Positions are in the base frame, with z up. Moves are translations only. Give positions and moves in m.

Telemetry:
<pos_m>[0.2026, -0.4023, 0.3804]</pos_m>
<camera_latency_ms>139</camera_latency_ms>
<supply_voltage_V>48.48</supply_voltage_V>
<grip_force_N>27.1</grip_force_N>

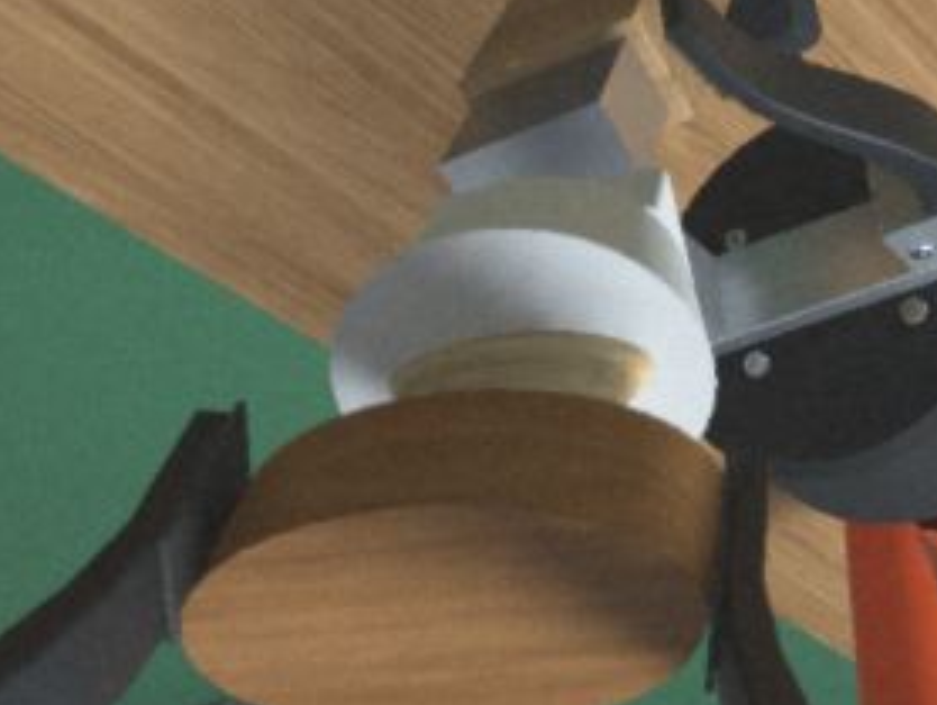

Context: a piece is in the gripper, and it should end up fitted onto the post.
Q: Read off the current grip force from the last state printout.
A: 27.1 N
